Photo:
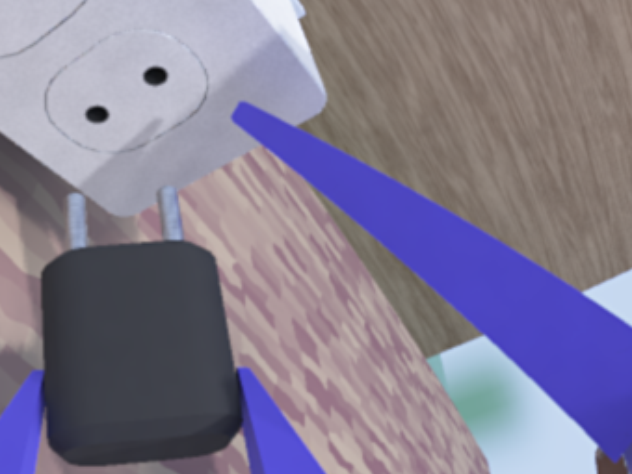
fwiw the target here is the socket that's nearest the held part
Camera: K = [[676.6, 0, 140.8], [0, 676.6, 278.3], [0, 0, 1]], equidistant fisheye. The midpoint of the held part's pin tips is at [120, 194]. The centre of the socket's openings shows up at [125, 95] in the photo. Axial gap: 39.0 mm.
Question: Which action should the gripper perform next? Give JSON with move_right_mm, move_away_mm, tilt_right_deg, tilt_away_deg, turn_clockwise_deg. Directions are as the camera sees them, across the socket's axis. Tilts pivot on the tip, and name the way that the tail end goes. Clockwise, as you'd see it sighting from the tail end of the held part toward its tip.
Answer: {"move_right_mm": 1.9, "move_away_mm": 5.6, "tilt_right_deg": -3, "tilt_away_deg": -7, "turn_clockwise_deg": -39}
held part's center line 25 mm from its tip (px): [131, 302]
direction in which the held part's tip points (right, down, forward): [-0.10, -0.87, 0.48]
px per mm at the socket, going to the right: 4.0
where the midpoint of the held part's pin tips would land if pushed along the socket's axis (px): [117, 78]
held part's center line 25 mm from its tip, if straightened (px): [123, 294]
